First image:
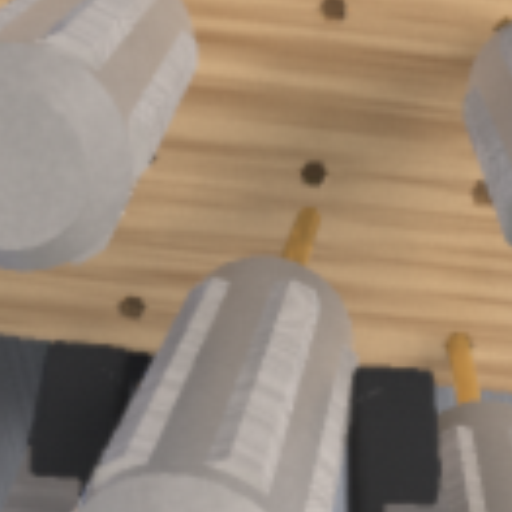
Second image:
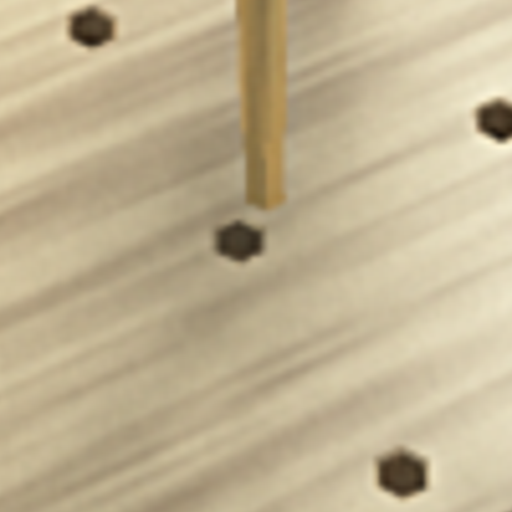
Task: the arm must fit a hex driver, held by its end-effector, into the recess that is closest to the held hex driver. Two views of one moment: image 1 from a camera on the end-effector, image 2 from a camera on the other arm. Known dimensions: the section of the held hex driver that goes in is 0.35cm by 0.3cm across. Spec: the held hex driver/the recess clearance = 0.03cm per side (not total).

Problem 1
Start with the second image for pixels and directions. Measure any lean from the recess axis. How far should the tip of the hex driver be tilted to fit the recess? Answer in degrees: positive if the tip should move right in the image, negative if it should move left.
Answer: -4°

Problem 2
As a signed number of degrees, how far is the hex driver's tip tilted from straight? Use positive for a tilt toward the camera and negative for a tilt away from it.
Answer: -3°

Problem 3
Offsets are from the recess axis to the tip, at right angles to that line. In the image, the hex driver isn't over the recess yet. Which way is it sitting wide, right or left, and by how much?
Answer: Right, 2 mm

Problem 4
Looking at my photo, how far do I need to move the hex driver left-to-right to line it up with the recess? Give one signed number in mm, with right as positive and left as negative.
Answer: -2 mm

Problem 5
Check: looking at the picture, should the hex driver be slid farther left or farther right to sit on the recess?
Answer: Farther left

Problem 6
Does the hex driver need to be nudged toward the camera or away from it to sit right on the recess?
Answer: Away from it
